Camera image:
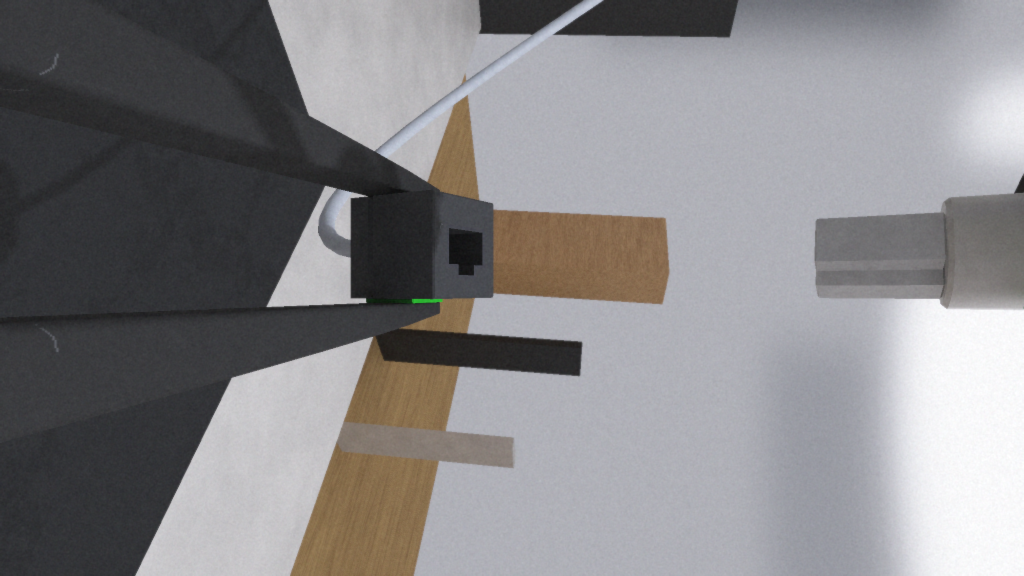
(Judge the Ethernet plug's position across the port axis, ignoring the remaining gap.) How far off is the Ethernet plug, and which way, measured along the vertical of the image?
3.6 mm toward the bottom
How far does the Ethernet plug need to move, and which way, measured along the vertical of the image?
3.6 mm toward the top
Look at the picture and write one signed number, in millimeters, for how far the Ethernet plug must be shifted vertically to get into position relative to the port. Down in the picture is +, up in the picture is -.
-3.6 mm
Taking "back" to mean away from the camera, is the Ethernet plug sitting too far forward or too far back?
too far forward
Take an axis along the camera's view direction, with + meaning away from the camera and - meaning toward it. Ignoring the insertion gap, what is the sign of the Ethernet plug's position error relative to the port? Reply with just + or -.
-
